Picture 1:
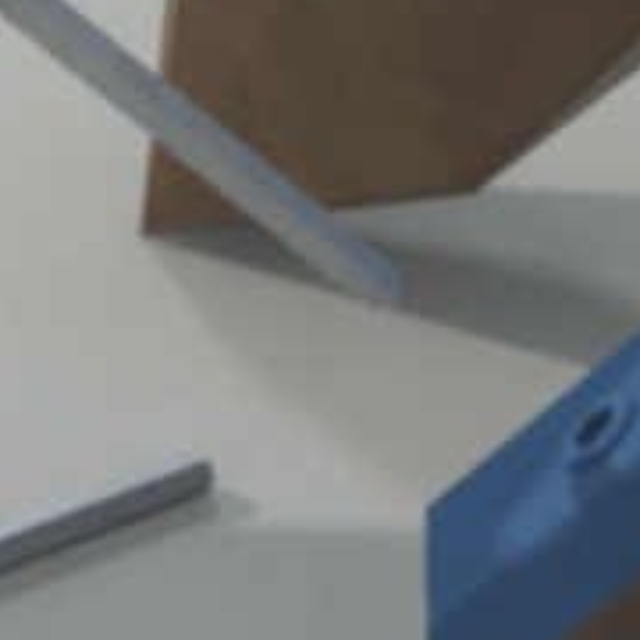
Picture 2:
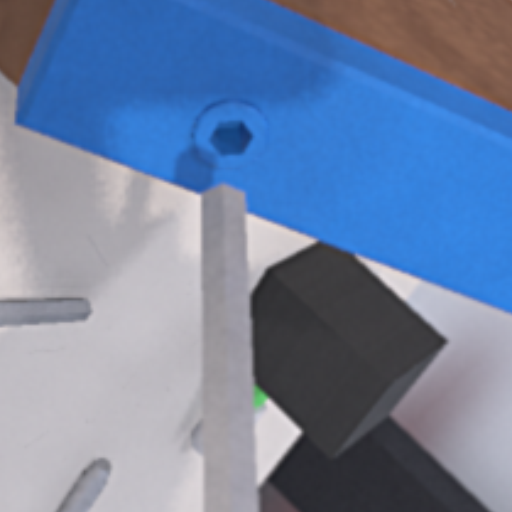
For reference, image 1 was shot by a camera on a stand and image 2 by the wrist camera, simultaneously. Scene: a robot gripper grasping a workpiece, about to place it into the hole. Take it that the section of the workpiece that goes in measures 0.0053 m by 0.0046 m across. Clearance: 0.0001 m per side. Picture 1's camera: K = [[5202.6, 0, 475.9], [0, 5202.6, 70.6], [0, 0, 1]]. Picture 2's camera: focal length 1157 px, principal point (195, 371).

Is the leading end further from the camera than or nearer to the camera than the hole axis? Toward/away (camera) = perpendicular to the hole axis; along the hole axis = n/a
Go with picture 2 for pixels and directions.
Nearer

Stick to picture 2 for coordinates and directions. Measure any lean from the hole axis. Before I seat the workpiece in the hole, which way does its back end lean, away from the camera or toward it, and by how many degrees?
Away from the camera, by 8 degrees.

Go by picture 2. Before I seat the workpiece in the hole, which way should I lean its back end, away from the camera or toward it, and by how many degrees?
Toward the camera, by 8 degrees.

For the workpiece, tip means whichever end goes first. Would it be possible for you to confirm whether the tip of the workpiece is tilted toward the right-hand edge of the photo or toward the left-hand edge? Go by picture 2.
It is tilted toward the right-hand edge.

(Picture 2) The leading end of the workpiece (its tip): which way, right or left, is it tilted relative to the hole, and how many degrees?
Right, 4°

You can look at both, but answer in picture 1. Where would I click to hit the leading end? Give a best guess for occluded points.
(385, 291)

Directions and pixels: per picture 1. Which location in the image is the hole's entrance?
(593, 427)

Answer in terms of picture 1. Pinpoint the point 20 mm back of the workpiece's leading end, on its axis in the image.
(241, 175)

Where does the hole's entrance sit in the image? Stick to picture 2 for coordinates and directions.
(231, 138)

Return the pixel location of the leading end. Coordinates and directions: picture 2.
(222, 200)

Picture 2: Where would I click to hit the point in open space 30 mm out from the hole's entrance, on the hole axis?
(255, 295)

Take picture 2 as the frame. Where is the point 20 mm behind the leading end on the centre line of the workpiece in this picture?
(226, 351)

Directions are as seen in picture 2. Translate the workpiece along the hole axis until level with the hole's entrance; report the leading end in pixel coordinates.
(207, 88)

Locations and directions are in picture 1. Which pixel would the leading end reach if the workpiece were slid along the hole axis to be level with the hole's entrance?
(548, 436)
